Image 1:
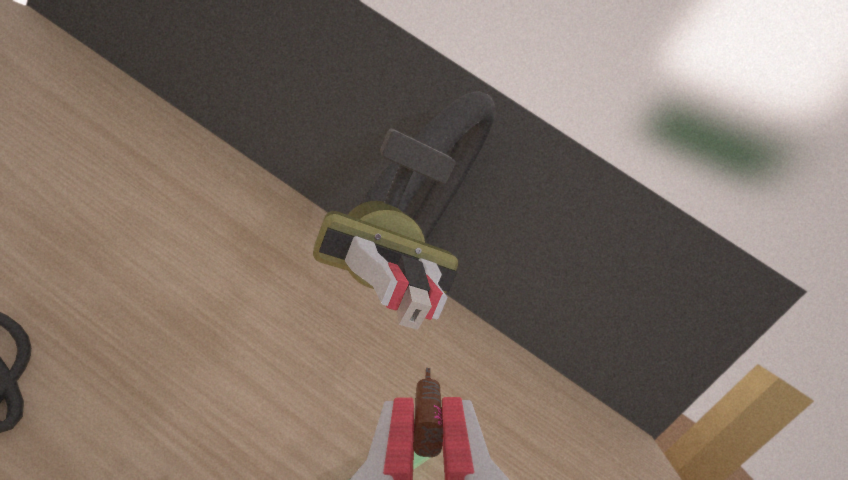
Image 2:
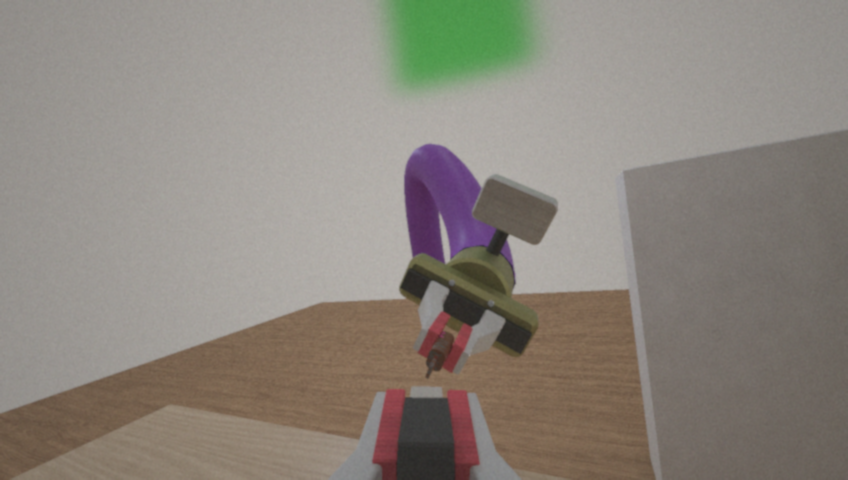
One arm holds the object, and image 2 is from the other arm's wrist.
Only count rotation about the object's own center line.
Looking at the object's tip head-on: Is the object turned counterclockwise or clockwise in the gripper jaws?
counterclockwise
